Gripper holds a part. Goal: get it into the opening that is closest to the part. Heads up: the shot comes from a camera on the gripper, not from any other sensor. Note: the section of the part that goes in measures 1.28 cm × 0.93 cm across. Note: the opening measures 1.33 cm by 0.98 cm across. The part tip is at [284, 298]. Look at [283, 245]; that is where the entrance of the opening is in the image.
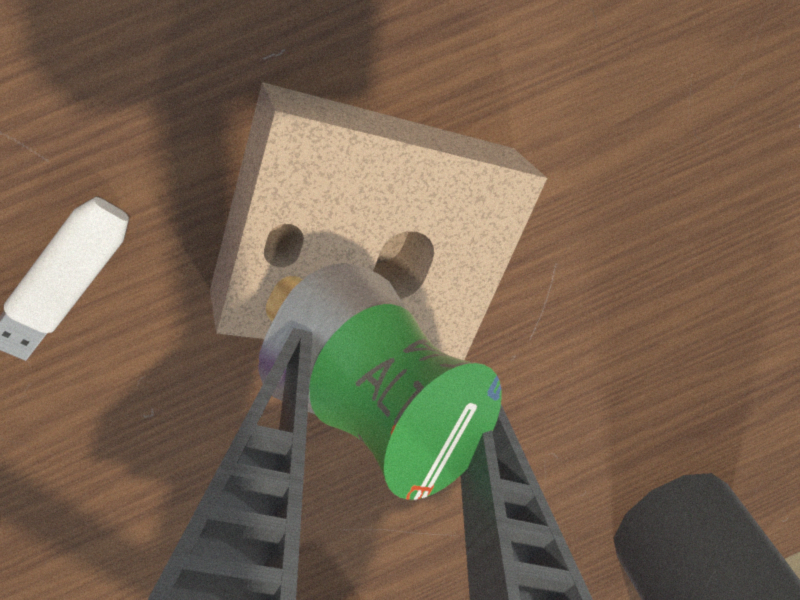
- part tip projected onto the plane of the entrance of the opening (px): [273, 259]
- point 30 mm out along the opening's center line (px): [304, 306]
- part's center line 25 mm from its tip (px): [339, 344]
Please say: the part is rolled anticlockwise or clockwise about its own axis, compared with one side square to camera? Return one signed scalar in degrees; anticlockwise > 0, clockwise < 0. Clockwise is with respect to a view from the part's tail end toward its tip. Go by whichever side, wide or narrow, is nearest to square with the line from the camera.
+17
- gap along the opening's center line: 19.7 mm
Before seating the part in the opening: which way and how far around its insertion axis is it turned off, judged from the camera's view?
clockwise 17°
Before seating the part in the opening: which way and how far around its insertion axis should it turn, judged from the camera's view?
counterclockwise 17°
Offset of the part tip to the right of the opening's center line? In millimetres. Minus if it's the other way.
-3.8
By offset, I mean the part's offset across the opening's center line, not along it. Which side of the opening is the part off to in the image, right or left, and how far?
Left, 3.8 mm
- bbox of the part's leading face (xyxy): [265, 276, 303, 320]
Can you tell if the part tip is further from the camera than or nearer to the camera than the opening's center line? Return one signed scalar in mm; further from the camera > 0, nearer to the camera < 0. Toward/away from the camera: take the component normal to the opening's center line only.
+3.0
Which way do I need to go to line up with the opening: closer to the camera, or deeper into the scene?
Closer to the camera.
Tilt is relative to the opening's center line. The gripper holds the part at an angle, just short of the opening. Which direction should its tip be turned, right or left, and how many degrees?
Right, 20 degrees
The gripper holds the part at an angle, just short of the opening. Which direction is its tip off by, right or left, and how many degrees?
Left, 20 degrees
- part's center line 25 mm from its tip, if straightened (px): [303, 358]
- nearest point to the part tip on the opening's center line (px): [296, 283]
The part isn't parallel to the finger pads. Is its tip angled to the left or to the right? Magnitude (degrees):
27 degrees left
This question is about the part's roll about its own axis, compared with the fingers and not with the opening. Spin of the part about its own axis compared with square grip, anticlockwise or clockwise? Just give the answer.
clockwise
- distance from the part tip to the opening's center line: 4.9 mm
